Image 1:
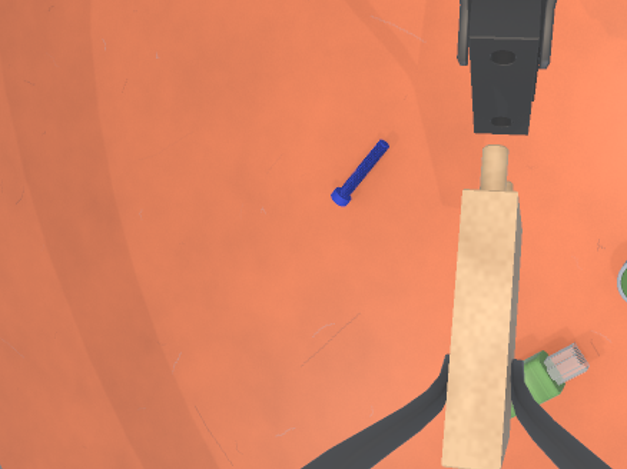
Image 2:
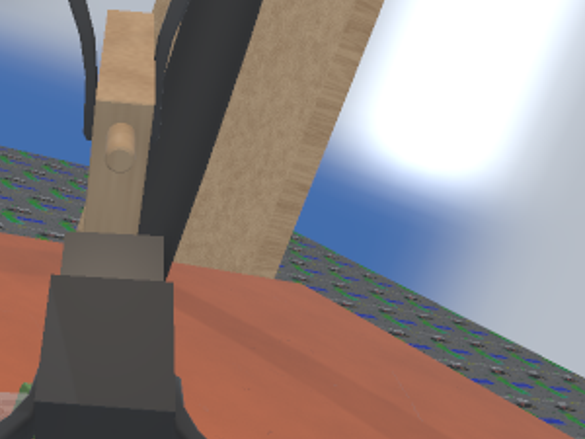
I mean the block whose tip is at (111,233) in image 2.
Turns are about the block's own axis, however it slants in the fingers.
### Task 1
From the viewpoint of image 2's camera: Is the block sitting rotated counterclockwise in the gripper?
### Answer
no
